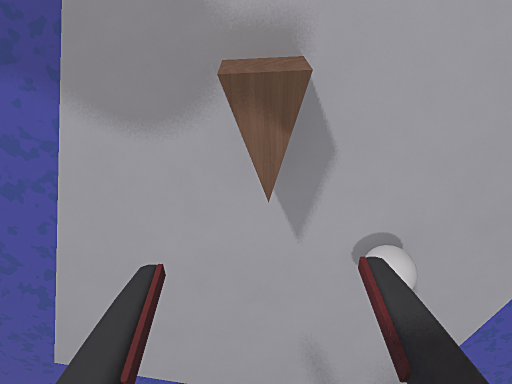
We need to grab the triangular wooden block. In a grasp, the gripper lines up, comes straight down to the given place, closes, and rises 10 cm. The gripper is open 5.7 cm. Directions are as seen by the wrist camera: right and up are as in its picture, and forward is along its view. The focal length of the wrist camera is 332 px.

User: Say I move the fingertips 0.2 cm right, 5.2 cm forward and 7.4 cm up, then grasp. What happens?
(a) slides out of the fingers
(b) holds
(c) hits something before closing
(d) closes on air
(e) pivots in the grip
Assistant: b

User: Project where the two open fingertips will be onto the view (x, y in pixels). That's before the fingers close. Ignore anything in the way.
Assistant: [200, 78] and [326, 73]

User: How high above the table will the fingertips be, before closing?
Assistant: 0.9 cm

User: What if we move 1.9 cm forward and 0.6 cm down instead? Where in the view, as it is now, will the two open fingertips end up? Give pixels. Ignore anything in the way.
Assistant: [179, 272] and [341, 266]

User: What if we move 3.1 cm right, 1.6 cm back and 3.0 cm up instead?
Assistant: [272, 161] and [504, 152]

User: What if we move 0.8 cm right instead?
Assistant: [192, 268] and [385, 261]

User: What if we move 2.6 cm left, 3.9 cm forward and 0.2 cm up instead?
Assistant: [127, 241] and [264, 236]

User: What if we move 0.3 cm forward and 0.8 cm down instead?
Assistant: [167, 292] and [355, 286]

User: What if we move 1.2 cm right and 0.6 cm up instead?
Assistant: [207, 247] and [400, 240]
